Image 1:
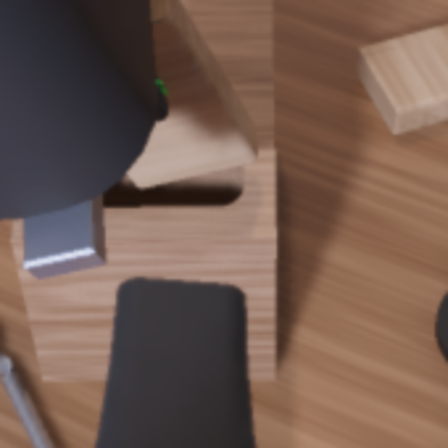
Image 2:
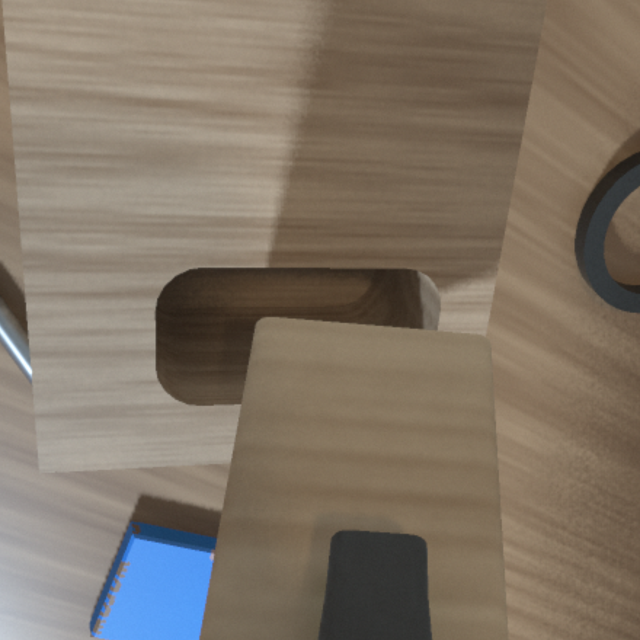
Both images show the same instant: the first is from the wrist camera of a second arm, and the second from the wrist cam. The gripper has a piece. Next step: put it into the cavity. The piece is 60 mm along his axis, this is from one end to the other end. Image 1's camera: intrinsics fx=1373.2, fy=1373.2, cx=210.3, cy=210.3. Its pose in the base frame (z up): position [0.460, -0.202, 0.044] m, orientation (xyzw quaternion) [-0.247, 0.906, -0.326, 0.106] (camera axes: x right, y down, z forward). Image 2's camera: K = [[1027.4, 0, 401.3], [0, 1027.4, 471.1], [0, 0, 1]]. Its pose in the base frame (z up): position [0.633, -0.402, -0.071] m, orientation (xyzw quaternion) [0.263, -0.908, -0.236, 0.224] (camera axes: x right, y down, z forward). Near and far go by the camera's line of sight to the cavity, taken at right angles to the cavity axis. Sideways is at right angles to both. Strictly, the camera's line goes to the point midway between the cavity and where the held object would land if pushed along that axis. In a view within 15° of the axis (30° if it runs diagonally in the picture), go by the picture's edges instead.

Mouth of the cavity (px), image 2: [301, 337]
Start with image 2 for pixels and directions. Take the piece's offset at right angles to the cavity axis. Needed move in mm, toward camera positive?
3.3 mm
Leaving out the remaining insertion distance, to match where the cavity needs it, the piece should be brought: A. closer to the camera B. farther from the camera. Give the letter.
A
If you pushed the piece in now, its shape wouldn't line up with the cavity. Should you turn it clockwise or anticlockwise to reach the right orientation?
Turn it clockwise.
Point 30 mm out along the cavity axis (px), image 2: [362, 467]
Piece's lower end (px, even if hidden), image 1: [195, 154]
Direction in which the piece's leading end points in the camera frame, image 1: [0.30, 0.40, 0.87]
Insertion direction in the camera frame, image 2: [-0.28, -0.55, 0.79]
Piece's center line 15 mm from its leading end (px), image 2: [366, 446]
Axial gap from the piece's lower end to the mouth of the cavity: 6.4 mm
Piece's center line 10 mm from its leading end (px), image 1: [180, 134]
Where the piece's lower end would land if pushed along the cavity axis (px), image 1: [196, 174]
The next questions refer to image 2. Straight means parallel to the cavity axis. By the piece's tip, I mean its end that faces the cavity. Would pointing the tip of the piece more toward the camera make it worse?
Yes
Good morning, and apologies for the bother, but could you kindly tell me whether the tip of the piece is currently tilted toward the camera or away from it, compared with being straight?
Toward
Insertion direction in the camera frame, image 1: [0.03, 0.64, 0.77]
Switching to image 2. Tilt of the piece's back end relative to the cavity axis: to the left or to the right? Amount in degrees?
20.9° left
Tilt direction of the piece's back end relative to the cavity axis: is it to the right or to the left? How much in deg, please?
20.9° left
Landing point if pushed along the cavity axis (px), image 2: [358, 334]
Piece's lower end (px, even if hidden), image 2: [371, 357]
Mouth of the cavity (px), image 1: [163, 175]
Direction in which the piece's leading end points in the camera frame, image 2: [0.02, -0.74, 0.67]
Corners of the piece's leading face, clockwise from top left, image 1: [135, 148], [252, 121], [257, 161], [138, 187]
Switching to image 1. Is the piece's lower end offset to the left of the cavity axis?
No
